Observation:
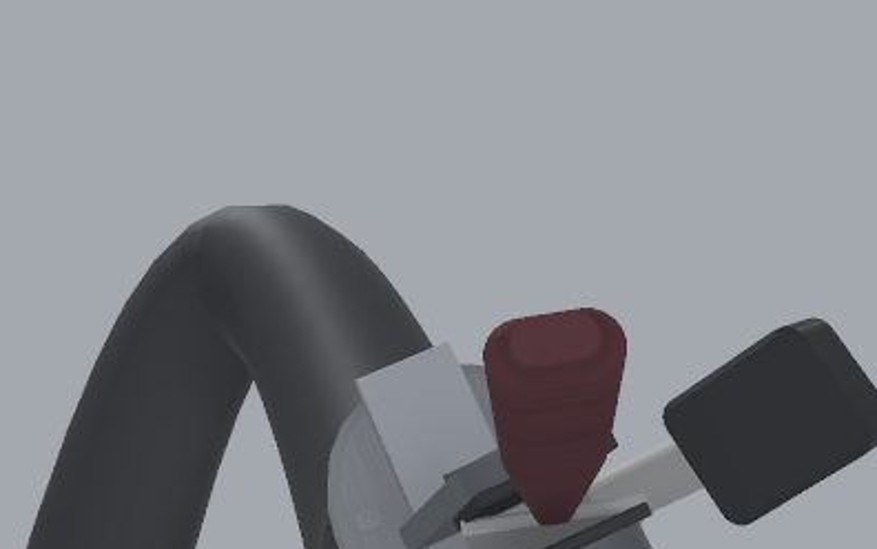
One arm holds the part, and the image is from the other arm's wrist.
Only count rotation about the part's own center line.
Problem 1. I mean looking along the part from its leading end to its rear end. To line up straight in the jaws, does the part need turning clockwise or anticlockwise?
anticlockwise

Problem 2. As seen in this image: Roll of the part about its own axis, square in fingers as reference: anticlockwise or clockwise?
clockwise

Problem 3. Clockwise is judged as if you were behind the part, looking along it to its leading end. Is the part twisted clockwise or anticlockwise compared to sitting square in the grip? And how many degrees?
16° anticlockwise
